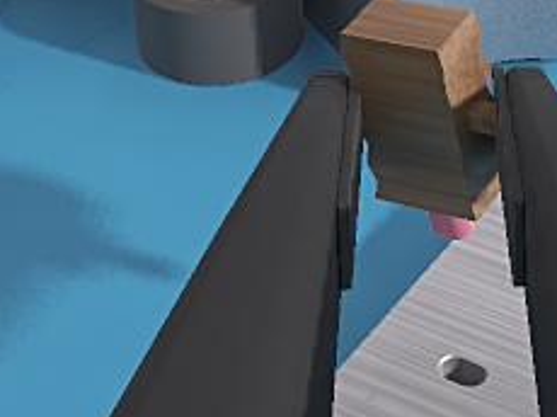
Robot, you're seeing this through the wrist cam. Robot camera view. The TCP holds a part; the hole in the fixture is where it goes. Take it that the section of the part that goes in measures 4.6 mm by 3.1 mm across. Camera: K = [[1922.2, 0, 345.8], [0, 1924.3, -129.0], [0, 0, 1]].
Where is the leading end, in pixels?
[453, 229]
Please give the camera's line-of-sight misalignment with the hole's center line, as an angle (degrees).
47 degrees
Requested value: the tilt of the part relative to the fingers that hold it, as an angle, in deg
72 degrees
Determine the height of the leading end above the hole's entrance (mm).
10.9 mm
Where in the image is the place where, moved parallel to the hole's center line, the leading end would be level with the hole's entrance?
[454, 311]
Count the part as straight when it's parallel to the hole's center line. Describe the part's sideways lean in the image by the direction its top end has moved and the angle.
Left, 9°
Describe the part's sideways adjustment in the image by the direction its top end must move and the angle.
Right, 9°
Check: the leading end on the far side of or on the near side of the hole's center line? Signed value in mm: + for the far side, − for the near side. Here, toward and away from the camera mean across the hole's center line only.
8.8
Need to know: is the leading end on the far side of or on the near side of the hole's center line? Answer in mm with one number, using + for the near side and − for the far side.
-8.8
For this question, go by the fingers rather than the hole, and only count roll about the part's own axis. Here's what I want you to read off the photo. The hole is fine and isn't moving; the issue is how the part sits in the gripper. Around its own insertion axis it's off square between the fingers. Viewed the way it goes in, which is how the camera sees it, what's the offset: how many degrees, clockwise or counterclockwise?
31 degrees clockwise
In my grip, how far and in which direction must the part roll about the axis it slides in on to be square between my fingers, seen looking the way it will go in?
31° counterclockwise
